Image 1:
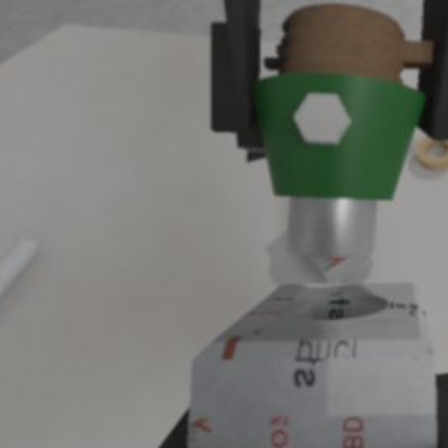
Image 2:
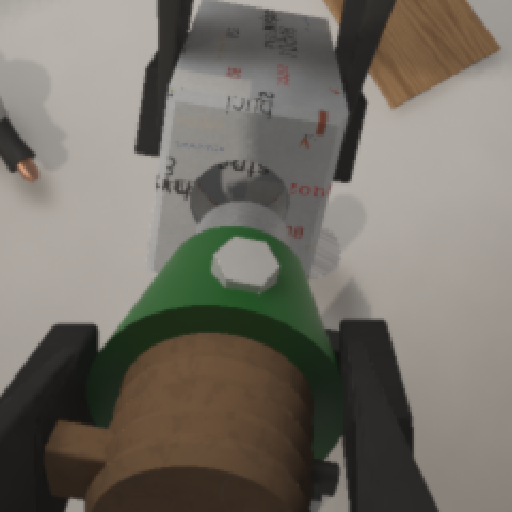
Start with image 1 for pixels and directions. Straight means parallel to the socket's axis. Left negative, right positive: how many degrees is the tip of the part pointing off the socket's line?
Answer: -3°
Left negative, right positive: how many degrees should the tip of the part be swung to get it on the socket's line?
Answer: 3°
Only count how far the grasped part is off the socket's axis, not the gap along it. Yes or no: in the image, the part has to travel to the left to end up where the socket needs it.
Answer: No
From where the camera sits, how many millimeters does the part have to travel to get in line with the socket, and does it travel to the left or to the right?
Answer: 1.4 mm, to the right
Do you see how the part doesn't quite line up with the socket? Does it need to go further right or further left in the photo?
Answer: It needs to go further right.
